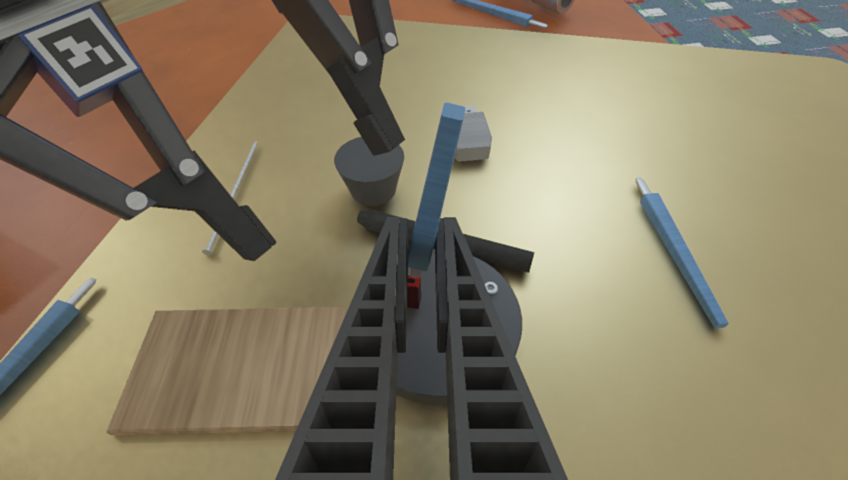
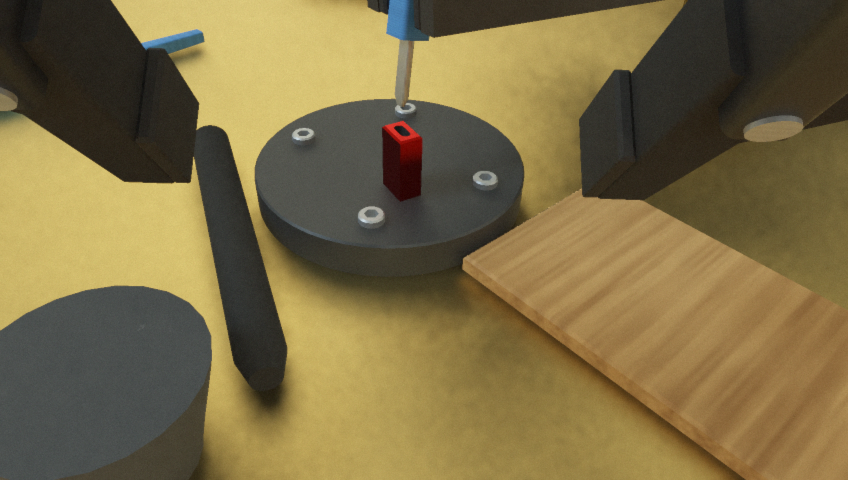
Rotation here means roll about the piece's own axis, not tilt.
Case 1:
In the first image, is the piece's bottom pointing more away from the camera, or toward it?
away
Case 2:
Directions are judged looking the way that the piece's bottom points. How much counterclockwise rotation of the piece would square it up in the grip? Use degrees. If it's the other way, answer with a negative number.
12
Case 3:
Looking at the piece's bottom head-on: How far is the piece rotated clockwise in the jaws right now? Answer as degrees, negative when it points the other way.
-12
